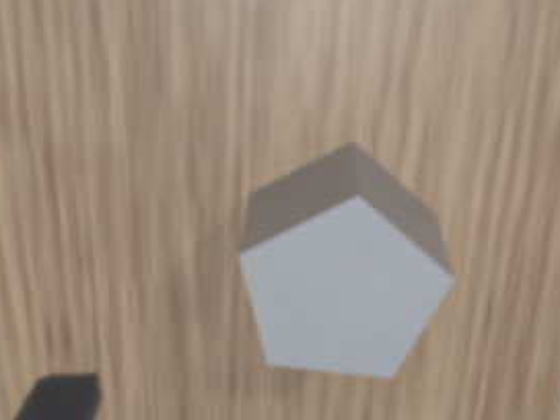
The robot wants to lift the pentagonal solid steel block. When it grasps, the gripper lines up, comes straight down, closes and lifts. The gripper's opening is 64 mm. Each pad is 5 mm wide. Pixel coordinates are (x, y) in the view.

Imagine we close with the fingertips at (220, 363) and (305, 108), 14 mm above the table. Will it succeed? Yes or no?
No
